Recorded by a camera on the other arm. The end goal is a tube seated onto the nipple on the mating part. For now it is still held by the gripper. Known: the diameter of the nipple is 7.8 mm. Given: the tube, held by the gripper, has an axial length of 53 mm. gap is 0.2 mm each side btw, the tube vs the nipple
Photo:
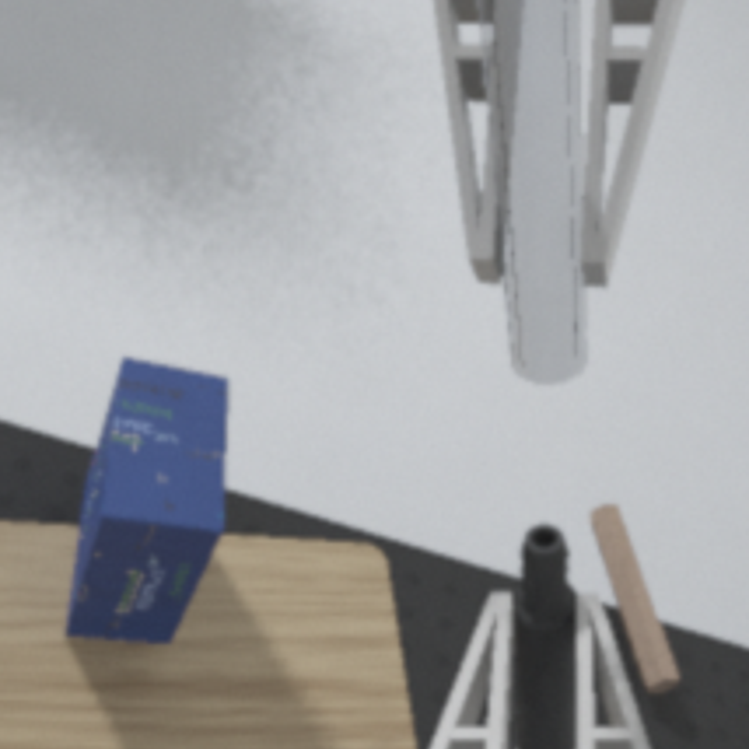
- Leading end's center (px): [549, 361]
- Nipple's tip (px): [544, 538]
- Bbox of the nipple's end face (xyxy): [524, 523, 564, 553]
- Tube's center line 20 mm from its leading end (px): [542, 240]
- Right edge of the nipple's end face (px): [564, 538]

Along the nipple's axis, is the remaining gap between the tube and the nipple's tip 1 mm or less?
No
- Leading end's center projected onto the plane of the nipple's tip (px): [550, 483]
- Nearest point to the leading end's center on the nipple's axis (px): [542, 415]
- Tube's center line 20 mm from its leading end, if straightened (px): [548, 239]

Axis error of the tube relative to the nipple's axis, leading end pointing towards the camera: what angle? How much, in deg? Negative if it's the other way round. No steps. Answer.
-1

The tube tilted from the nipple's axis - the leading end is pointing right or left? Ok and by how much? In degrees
2° right

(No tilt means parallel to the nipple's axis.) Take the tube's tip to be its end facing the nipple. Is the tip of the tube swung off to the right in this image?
Yes.

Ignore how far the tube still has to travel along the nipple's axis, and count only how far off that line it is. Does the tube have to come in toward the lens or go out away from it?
in
